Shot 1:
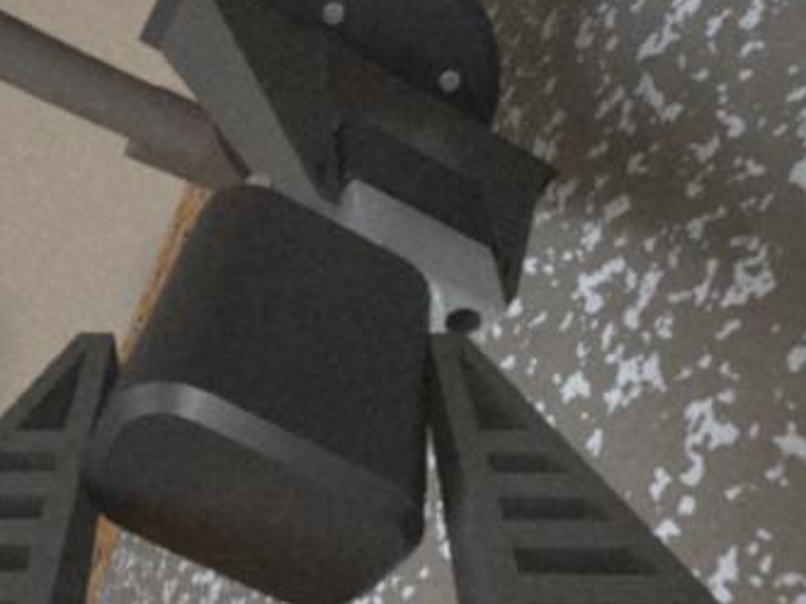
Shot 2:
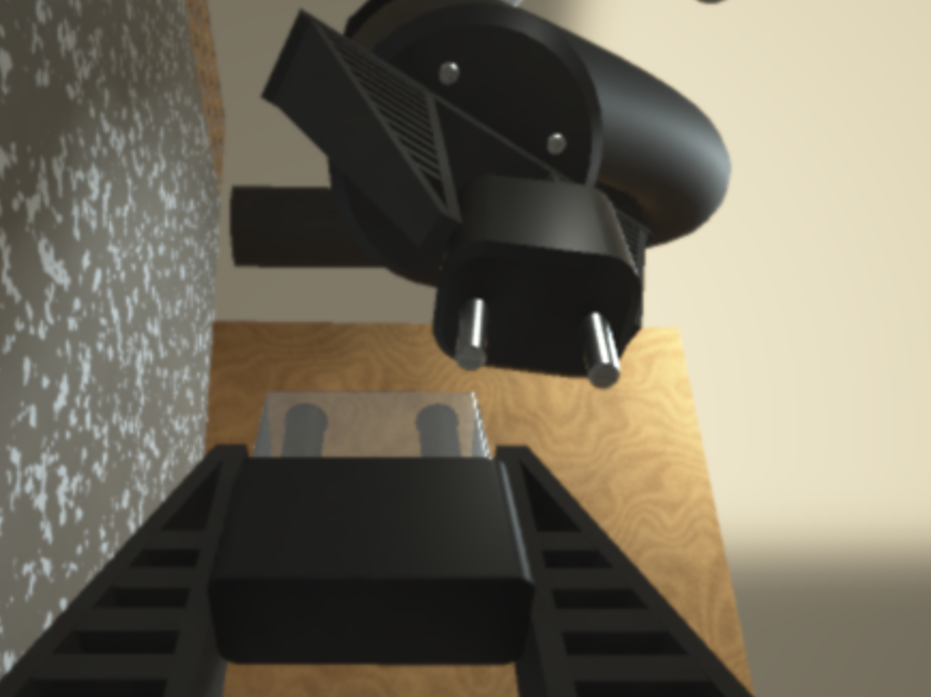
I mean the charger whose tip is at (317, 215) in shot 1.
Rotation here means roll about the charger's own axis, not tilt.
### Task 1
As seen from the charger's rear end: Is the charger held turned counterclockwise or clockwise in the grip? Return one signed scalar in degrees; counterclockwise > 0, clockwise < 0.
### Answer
-26.6

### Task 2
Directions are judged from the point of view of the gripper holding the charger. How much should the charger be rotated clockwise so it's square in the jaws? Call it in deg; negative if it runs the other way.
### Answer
-26.6

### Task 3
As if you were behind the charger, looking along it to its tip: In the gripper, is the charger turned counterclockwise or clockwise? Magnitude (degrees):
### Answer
26.6° clockwise

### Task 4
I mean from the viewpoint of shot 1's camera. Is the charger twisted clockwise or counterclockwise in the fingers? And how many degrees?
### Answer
26.6° clockwise
